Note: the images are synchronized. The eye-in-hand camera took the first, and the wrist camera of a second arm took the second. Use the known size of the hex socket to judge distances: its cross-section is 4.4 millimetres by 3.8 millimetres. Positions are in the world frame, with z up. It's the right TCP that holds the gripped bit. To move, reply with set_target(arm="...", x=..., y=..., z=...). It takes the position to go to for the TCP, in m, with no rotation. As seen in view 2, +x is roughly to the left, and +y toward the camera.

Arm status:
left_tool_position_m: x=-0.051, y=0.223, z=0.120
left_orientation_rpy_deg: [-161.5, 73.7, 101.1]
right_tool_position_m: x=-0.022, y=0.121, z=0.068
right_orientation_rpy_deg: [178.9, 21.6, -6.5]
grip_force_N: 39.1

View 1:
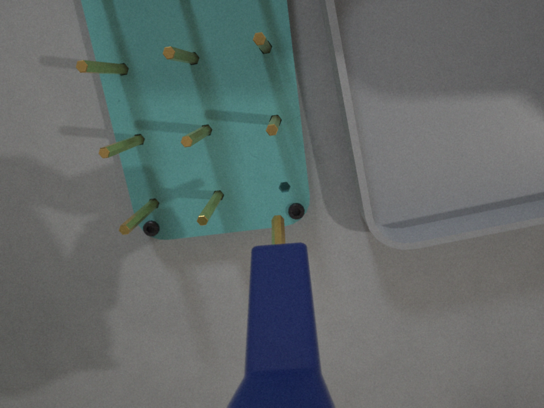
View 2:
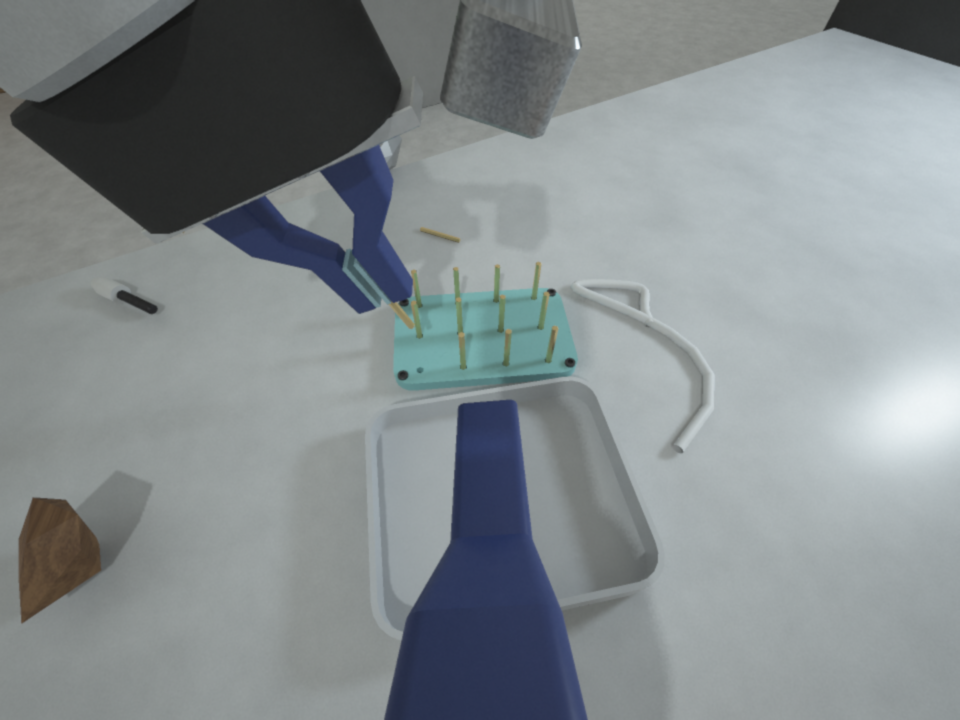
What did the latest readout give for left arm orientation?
[-161.5, 73.7, 101.1]
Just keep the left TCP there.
set_target(arm="left", x=-0.051, y=0.223, z=0.120)
